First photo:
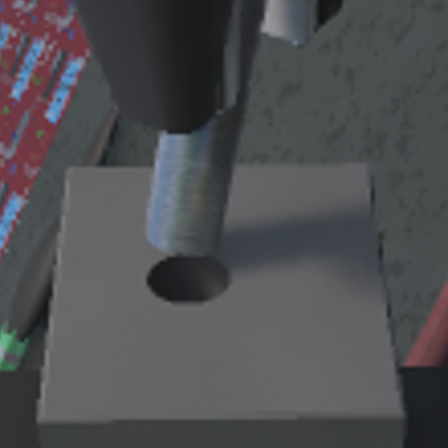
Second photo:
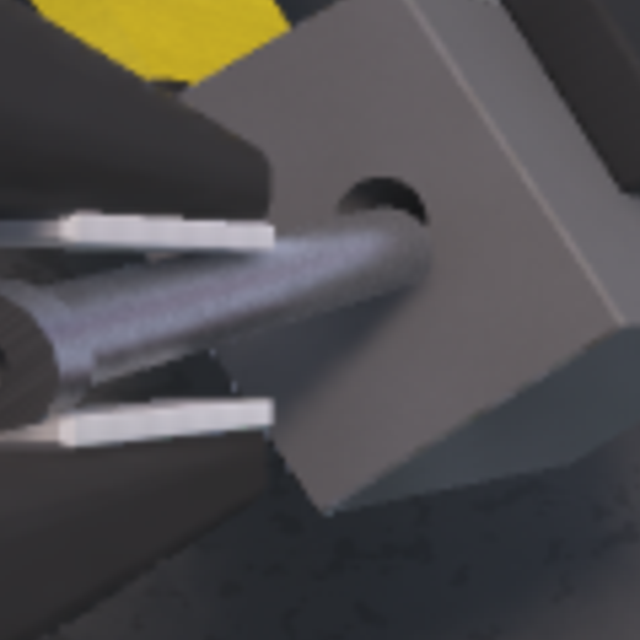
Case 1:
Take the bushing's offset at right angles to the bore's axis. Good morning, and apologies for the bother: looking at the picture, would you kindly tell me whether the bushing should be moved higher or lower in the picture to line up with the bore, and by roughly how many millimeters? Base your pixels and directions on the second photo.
Higher, by 2.2 mm

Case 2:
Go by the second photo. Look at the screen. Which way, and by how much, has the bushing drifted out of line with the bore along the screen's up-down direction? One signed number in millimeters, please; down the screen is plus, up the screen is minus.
+2.2 mm

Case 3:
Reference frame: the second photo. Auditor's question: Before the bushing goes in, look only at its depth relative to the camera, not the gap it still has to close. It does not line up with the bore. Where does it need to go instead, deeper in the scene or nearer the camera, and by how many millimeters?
Deeper in the scene, 2.4 mm

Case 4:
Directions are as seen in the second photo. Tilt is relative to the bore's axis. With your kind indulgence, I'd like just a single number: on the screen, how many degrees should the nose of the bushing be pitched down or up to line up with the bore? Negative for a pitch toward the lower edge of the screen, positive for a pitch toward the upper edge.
-15°

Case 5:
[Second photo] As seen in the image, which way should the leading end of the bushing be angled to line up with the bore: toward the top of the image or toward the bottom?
bottom

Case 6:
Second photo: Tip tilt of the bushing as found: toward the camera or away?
As found, the tip is tilted 3° toward the camera.

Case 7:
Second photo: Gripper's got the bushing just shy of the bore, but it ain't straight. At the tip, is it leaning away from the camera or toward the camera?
Toward

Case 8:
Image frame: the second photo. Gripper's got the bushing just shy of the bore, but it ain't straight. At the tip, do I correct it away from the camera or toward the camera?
Away
